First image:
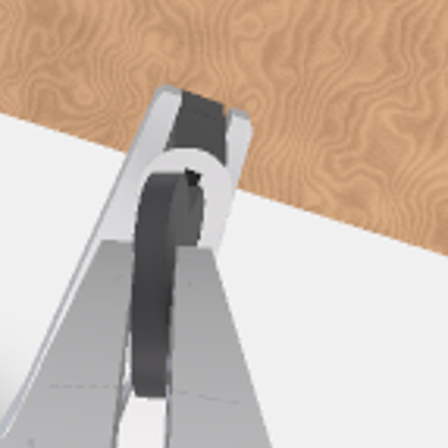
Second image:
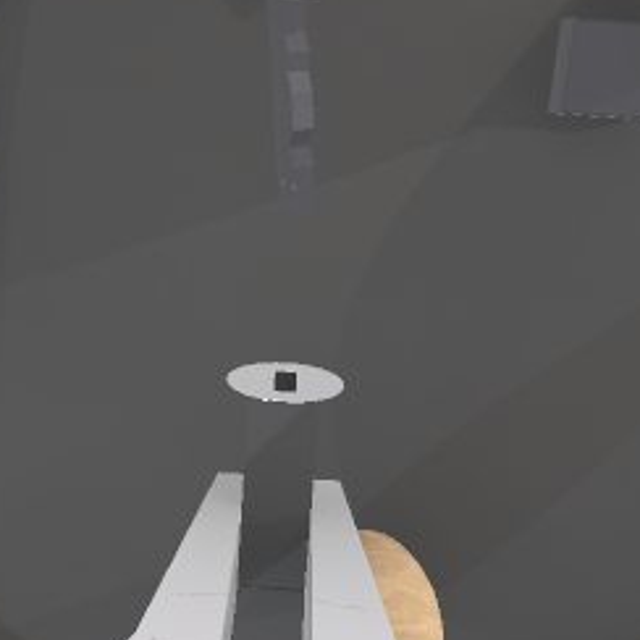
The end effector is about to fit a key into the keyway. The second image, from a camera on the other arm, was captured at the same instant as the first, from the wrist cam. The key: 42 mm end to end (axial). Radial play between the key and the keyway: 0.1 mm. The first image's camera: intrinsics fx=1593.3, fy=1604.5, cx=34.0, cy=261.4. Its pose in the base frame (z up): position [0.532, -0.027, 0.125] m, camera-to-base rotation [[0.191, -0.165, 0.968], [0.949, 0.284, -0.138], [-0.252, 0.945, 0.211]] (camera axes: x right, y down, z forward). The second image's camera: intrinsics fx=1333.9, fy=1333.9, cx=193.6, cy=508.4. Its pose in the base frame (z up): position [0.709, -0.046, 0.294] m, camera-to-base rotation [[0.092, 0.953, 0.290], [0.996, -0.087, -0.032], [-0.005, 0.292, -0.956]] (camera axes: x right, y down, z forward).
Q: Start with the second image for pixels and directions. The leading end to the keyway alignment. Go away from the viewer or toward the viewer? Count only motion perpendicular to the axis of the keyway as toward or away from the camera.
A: Toward
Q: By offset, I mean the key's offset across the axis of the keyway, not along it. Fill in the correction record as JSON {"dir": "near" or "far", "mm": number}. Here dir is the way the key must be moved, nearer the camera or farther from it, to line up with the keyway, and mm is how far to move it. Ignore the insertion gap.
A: {"dir": "near", "mm": 3.8}
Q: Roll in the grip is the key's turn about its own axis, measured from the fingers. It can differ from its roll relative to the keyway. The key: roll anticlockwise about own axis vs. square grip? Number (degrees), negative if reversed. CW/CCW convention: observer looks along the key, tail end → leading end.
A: 4
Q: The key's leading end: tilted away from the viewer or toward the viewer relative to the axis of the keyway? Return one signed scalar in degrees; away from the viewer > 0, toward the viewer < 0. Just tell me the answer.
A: 0
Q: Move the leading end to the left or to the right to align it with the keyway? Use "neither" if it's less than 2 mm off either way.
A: neither
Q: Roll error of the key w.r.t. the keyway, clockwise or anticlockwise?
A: Anticlockwise
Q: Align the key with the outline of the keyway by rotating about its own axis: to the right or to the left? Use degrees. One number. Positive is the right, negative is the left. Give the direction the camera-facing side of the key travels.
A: -19
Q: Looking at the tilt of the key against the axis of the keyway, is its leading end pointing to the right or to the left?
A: Right
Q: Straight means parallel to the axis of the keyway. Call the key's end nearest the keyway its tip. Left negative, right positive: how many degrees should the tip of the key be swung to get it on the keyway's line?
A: -7°
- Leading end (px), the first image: [195, 206]
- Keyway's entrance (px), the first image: [185, 194]
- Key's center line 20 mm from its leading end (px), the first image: [174, 253]
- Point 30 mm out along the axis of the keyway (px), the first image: [183, 271]
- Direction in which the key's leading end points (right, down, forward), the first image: [0.20, -0.28, 0.94]
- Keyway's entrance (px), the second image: [285, 381]
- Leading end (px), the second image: [297, 210]
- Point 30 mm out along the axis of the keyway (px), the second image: [306, 85]
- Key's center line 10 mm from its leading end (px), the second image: [293, 109]
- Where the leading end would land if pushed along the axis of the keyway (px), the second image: [286, 370]
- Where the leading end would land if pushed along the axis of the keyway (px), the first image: [195, 167]
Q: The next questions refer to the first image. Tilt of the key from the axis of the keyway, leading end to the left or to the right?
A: Right
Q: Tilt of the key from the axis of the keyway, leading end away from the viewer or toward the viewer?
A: Away
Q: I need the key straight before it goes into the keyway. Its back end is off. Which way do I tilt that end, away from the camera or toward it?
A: Away from the camera.
